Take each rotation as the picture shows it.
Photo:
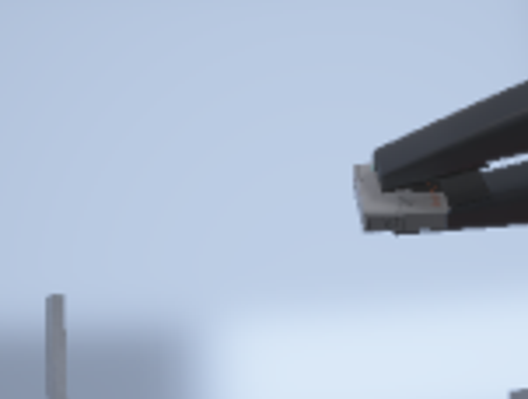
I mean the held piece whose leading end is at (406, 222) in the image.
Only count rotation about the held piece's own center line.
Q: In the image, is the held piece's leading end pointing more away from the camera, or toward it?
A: Toward

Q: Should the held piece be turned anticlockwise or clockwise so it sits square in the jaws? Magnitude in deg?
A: Anticlockwise, 14 deg

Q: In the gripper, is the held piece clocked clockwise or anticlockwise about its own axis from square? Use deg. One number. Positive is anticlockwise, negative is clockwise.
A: -14
